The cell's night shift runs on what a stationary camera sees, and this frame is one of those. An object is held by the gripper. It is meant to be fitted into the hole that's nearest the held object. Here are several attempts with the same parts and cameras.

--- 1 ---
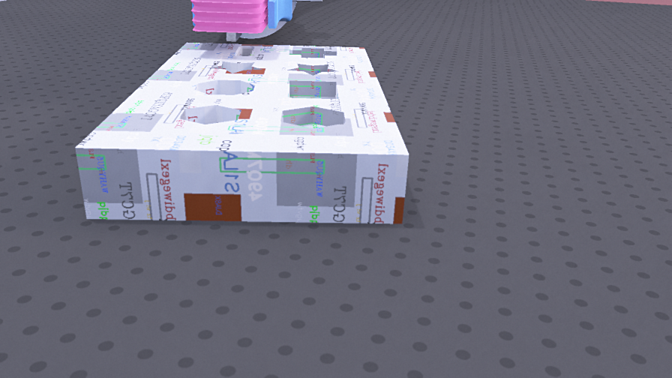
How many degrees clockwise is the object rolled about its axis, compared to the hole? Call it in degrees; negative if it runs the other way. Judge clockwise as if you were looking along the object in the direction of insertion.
2
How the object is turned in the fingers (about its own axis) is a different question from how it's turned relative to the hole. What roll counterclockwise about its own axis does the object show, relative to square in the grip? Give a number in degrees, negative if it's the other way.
-4
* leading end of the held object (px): (234, 37)
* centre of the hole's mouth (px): (244, 50)

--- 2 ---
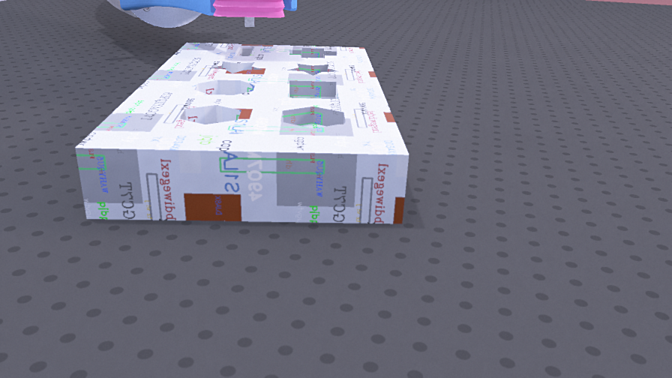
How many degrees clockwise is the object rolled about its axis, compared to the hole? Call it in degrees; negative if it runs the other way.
-5
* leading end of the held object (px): (250, 23)
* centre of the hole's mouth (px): (244, 50)

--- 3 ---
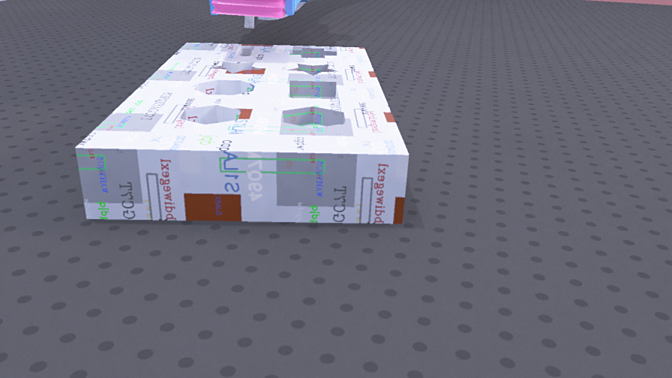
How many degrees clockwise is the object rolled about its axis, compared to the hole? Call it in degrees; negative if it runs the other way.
0
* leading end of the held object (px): (251, 26)
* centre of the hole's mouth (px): (244, 50)

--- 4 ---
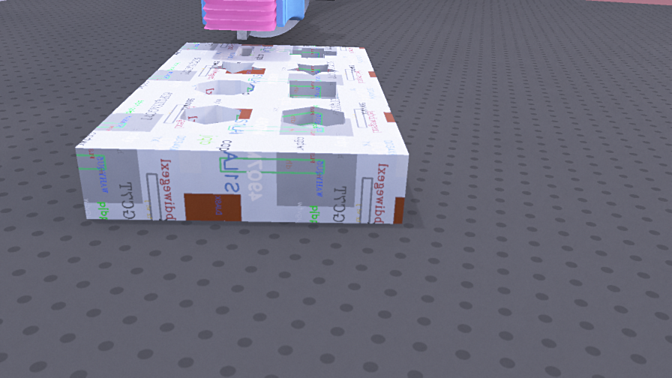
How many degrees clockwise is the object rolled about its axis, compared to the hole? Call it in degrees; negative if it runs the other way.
0
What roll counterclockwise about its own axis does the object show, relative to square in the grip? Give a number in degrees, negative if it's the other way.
0
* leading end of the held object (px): (244, 35)
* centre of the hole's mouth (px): (244, 50)

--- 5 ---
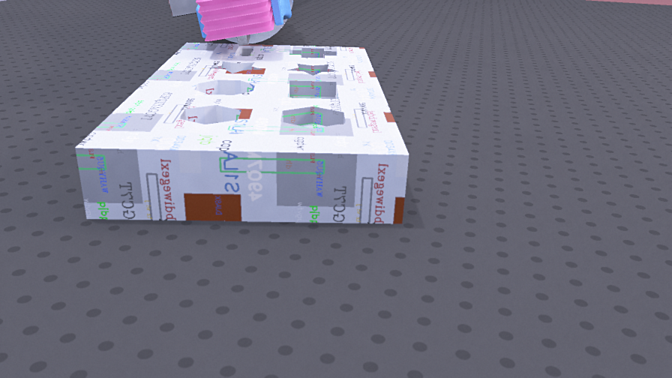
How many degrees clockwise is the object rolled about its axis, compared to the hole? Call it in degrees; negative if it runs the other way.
-3
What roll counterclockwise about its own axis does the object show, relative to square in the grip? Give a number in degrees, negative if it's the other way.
-3
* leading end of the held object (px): (244, 41)
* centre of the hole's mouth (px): (244, 50)

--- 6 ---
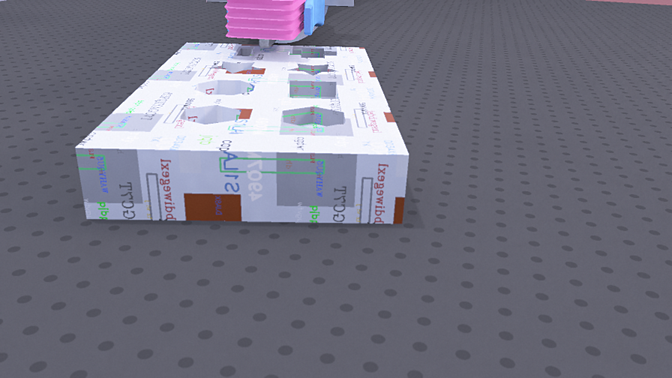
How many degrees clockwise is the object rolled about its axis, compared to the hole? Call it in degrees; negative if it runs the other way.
7
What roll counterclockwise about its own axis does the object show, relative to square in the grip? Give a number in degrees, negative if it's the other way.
-7
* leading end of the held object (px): (268, 43)
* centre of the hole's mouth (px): (244, 50)

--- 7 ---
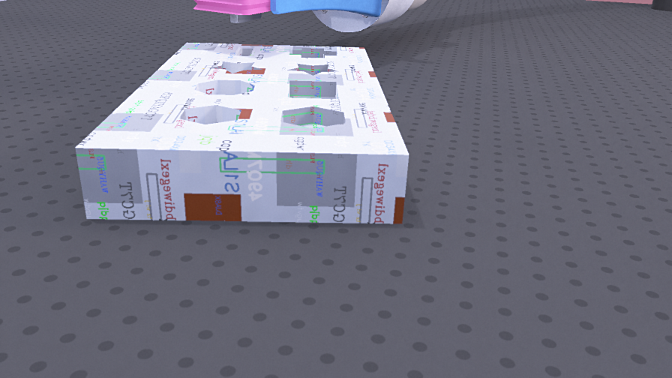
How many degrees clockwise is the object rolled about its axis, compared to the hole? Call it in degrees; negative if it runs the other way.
30
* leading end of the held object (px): (246, 20)
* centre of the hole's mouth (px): (244, 50)

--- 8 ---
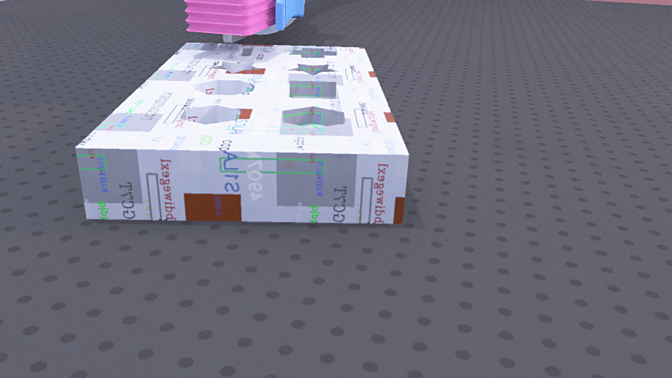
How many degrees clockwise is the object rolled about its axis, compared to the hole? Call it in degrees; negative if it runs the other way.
16
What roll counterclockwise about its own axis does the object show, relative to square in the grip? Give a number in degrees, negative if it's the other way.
-16
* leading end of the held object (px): (235, 39)
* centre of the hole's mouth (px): (244, 50)
